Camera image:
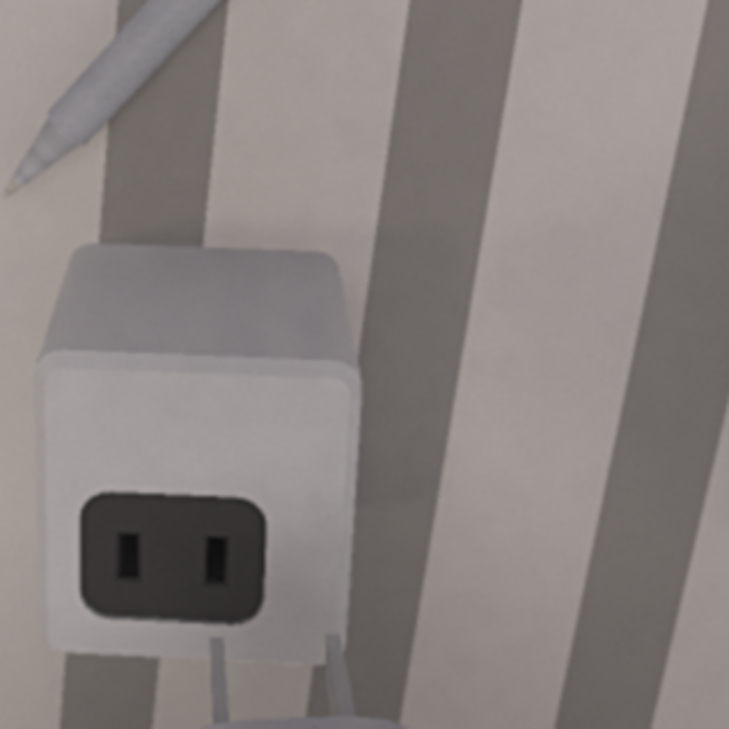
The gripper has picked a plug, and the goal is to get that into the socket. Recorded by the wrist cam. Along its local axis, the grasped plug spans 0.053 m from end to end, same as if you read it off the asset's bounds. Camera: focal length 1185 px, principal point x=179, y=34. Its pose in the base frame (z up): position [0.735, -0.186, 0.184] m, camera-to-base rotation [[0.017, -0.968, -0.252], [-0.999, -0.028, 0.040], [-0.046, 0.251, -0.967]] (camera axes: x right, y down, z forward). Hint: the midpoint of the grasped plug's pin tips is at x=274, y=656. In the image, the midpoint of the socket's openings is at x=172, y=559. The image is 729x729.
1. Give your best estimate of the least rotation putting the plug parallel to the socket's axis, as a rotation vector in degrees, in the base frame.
[-3, 0, 0]
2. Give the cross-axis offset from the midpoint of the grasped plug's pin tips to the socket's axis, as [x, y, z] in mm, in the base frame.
[-17.6, 13.0, 0.0]
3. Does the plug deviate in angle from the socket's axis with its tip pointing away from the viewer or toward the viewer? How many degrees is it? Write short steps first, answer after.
If it were straight, the plug would be seen about 42° from end-on
It's seen about 43° from end-on
Its rear end leans 43 - 42 = 1° away from the viewer, so its tip points toward the viewer
So: Toward, 1°
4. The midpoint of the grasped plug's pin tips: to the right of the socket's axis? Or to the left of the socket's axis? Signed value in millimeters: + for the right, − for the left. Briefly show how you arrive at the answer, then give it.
Tip at x=274, y=656, socket at x=172, y=559
Gap along the axis ≈ 37.2 mm
Pushed straight in, it lands at x=266, y=456
Its miss has a component of 91.7 px to the right
Scale that way ≈ 7.01 px/mm
Offset = 91.7 / 7.01 = 13.1 mm
So: 13.1
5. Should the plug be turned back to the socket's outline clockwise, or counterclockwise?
clockwise
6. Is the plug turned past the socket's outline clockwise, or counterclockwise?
counterclockwise
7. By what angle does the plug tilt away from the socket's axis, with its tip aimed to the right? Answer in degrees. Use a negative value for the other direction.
-3
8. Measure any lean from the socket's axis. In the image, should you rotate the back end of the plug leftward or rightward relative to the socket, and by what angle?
Leftward, 3°
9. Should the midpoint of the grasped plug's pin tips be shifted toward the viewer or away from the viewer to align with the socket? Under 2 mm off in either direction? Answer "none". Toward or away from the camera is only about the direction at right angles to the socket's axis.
Away
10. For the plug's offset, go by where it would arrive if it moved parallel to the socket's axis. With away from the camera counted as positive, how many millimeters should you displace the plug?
17.6 mm
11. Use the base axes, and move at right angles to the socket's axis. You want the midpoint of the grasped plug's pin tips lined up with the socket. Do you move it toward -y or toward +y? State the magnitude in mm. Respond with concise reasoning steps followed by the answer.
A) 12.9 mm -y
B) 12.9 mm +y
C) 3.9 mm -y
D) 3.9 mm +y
Move to the right ≈ -13.1 mm, along [0.01, -1.00, 0.00]
Move away from the viewer ≈ 17.6 mm, along [-1.00, -0.01, 0.00]
y: -13.1 × -1.0 + 17.6 × -0.01 = 12.9 mm
So: B
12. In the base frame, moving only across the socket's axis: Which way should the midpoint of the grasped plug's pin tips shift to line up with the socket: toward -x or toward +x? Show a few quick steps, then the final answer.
Move to the right ≈ -13.1 mm, along [0.01, -1.00, 0.00]
Move away from the viewer ≈ 17.6 mm, along [-1.00, -0.01, 0.00]
x: -13.1 × 0.01 + 17.6 × -1.0 = -17.7 mm
So: -x
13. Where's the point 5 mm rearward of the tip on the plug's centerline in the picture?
x=278, y=692
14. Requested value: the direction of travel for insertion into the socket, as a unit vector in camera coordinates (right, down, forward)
[0.05, -0.25, 0.97]
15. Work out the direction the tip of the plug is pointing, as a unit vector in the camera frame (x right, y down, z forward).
[-0.01, -0.25, 0.97]
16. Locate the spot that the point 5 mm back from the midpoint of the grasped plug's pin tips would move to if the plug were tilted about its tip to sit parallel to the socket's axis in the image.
x=276, y=692
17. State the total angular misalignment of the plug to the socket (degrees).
3°
